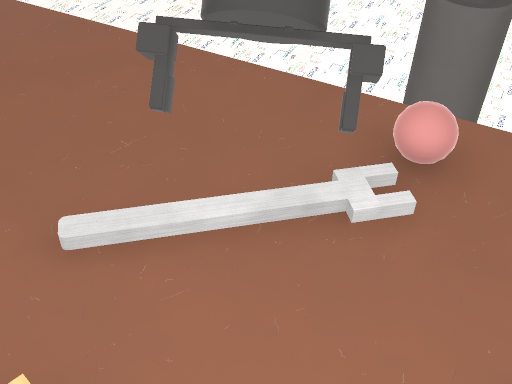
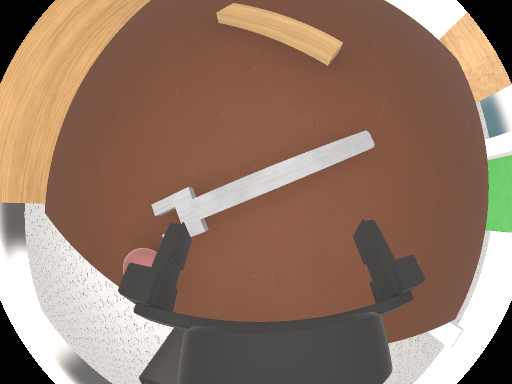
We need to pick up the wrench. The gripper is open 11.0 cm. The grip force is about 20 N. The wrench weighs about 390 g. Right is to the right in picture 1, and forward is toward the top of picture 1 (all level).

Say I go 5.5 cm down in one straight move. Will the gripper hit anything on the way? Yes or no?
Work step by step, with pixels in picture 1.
Path of the gripper's tip: (251, 121) to (250, 186)
Height above the table: 4.7 cm to -0.8 cm
After 3.1 cm, a finger hits the wrench at (335, 170).
Answer: Yes
